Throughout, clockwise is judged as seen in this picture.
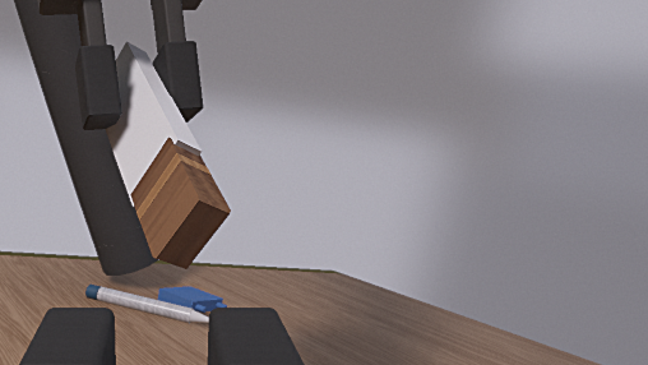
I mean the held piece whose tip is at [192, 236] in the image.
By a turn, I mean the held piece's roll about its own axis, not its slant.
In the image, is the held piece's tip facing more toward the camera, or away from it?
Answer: toward
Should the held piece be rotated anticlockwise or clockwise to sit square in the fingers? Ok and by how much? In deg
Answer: anticlockwise, 31 deg
